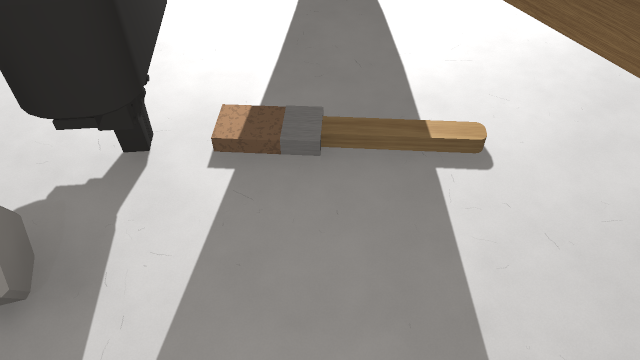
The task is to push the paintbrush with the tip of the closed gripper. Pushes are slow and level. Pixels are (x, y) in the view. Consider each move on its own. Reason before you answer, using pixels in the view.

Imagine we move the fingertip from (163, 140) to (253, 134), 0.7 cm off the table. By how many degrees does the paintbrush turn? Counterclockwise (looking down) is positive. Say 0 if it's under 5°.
Center of mass: (329, 131)
Looking along the push, its line passes 0.1 cm left of the center of mass.
That leaves almost no lever to turn it.
Answer: 0

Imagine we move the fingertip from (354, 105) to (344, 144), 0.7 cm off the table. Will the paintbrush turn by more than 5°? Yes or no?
Center of mass: (329, 131)
Looking along the push, its line passes 1.3 cm left of the center of mass.
Pushing on the left turns it clockwise.
Answer: Yes

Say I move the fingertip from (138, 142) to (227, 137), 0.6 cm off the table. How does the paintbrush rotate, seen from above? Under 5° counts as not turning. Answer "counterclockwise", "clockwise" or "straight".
Center of mass: (329, 131)
The line of the push goes through the center of mass.
That leaves almost no lever to turn it.
Answer: straight
